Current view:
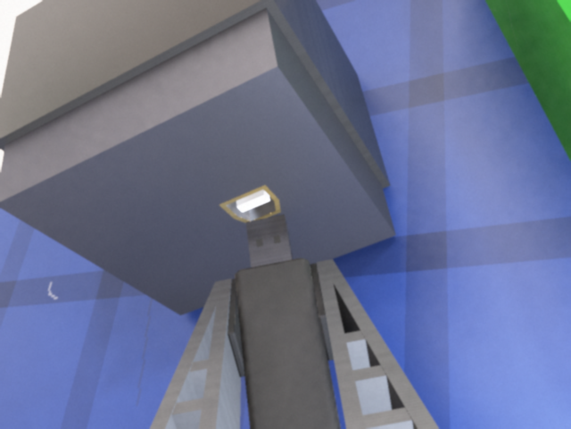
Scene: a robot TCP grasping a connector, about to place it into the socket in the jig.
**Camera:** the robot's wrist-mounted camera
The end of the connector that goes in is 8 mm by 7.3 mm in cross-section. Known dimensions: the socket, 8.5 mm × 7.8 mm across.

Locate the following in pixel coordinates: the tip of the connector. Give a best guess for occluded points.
[267, 227]

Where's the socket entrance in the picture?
[253, 206]

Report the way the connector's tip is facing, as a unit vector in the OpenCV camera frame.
[-0.13, -0.80, 0.58]

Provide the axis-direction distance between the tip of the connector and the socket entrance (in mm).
1.4 mm

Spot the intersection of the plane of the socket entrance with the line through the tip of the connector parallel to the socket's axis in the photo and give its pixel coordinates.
[267, 221]

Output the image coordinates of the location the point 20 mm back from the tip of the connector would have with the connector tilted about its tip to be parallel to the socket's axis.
[280, 314]

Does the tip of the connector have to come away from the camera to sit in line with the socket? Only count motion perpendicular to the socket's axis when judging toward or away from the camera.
No

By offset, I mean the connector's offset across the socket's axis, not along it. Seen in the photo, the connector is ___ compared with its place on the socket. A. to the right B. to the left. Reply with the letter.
A

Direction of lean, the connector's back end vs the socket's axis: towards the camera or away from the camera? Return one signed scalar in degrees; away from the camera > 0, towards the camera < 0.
0

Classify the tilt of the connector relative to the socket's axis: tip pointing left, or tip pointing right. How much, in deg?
0 degrees

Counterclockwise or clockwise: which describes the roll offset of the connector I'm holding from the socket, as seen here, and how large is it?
Clockwise, 18°.

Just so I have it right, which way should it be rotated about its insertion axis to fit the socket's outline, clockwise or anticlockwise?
Anticlockwise
